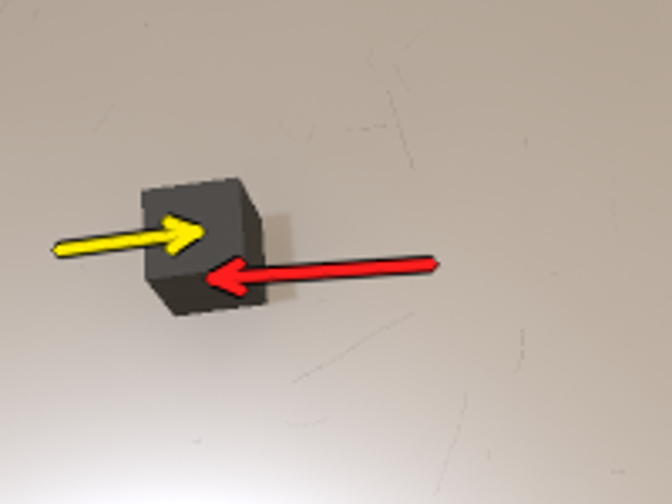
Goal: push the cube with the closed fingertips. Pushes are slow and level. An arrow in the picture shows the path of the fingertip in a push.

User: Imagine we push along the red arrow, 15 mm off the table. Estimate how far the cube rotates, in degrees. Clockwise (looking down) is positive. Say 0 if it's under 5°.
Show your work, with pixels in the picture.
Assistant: The push goes from [431, 264] to [213, 278].
In the picture, it goes mostly left.
The center of mass is at [206, 248]. Projected to the push's height, it's at [199, 238].
The push's line passes below the center of mass.
Pushing left, below the center of mass, turns it clockwise.
Answer: 43
